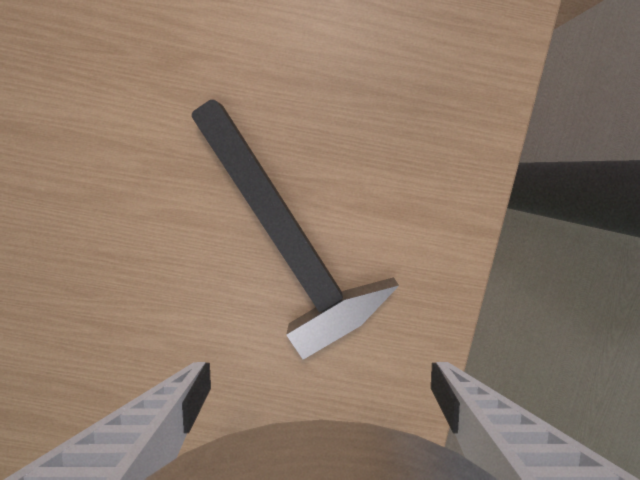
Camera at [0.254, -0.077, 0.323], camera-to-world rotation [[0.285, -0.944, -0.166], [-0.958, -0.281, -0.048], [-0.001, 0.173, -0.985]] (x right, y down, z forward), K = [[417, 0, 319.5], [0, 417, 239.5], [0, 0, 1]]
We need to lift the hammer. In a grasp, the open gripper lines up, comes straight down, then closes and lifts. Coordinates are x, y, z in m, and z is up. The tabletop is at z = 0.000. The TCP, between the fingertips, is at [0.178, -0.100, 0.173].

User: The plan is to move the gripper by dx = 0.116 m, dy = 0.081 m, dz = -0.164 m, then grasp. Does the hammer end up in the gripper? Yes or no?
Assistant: No

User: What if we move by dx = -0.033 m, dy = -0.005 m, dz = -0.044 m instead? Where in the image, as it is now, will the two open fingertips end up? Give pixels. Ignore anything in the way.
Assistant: [227, 394] and [396, 393]

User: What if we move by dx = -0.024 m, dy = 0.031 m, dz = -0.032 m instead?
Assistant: [151, 369] and [333, 368]
